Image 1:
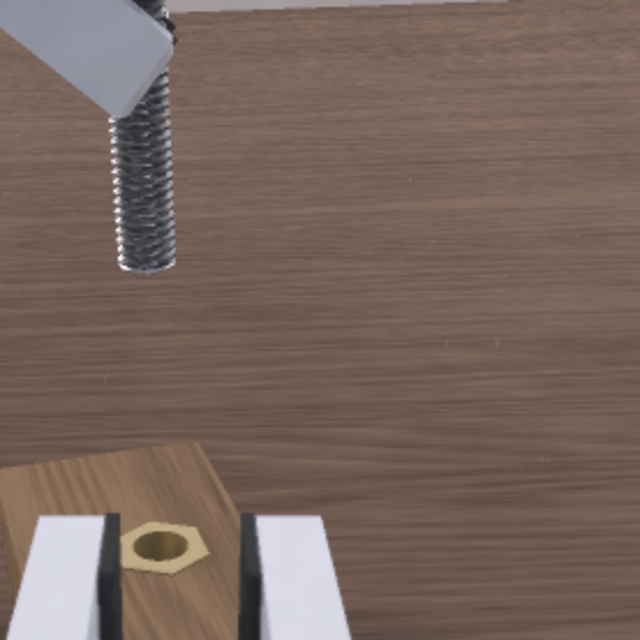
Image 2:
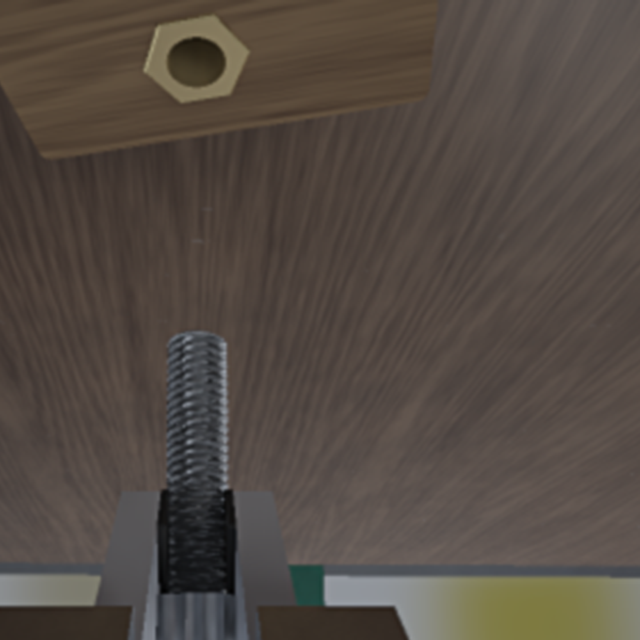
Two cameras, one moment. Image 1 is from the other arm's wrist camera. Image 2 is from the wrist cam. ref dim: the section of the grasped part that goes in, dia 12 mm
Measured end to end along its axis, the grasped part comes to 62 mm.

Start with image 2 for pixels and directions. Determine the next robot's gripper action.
It's lined up and straight, so slide it straight in.
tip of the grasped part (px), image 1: [147, 264]
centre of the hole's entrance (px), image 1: [160, 545]
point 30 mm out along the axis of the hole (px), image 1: [154, 429]
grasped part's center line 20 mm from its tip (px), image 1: [142, 164]
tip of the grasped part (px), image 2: [197, 343]
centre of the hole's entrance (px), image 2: [196, 63]
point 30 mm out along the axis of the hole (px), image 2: [195, 182]
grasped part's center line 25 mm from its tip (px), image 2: [197, 463]
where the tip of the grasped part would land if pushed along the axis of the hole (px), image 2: [197, 63]
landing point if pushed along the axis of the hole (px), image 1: [161, 545]
